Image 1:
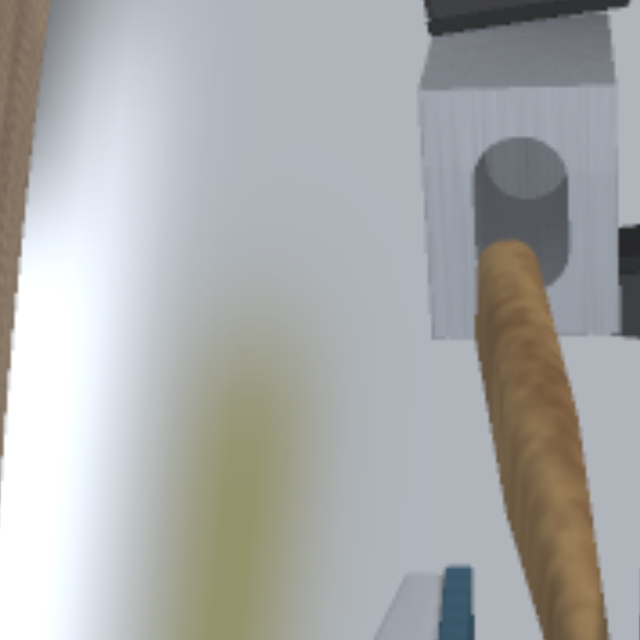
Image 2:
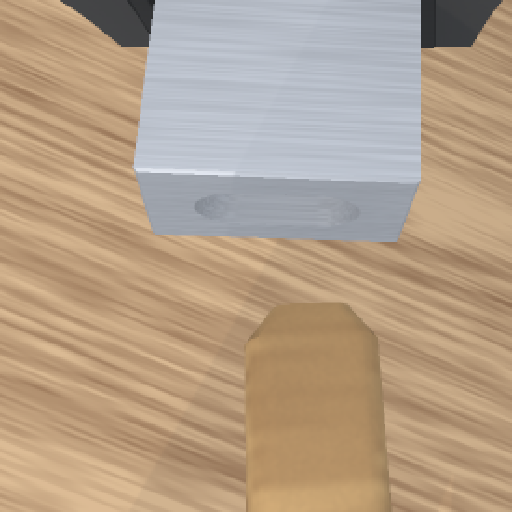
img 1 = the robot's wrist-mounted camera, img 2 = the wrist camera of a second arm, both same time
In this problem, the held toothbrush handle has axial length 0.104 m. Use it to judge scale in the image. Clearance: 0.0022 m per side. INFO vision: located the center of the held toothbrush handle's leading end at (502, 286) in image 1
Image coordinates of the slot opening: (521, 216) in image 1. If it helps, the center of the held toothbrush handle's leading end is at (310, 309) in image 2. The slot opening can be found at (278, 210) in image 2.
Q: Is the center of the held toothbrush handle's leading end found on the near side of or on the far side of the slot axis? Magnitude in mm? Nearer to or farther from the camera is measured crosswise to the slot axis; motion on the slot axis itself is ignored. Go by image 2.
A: far side, 2 mm

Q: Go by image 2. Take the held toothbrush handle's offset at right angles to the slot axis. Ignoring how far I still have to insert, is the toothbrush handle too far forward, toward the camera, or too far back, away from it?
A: It's too far back.

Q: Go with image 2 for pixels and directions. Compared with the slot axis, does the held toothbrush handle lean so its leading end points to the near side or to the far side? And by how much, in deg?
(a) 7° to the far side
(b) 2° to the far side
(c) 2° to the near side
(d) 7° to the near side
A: a

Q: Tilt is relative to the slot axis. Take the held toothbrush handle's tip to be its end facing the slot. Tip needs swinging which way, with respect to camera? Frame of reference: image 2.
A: Toward the camera.

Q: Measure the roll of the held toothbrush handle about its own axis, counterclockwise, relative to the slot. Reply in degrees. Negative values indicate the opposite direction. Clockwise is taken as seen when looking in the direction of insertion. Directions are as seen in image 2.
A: -4

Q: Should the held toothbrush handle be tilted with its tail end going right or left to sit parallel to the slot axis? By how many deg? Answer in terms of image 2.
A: left, 5°

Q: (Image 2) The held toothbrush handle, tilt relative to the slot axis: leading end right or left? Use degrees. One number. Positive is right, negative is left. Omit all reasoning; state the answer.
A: -5

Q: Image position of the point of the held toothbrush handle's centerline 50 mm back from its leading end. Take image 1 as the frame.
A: (555, 528)

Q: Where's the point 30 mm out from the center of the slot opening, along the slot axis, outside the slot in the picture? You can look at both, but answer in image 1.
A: (516, 312)

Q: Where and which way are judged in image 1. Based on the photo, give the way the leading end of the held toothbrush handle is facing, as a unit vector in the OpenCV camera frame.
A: [-0.12, -0.59, 0.80]

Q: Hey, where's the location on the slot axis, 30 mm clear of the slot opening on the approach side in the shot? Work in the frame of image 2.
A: (262, 477)

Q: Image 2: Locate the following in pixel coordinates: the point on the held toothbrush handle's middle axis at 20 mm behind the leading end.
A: (318, 488)

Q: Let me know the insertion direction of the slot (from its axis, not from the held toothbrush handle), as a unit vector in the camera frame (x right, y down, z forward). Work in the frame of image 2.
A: [-0.01, -0.89, 0.46]

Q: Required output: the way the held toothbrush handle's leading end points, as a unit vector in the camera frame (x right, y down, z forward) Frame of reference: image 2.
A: [-0.11, -0.83, 0.54]

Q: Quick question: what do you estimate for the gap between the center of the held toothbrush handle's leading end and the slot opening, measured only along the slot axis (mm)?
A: 11 mm

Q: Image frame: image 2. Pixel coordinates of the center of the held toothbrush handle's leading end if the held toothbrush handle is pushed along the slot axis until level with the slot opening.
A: (314, 217)

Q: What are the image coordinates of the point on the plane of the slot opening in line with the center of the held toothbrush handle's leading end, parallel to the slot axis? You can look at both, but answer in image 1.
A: (505, 251)

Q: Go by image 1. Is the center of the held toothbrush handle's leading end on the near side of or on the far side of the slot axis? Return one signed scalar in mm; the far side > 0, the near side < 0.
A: 5

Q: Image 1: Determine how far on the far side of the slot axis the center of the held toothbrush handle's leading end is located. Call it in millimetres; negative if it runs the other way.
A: 5

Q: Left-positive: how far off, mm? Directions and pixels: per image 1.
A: 2 mm

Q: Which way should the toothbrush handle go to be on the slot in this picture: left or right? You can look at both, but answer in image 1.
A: right
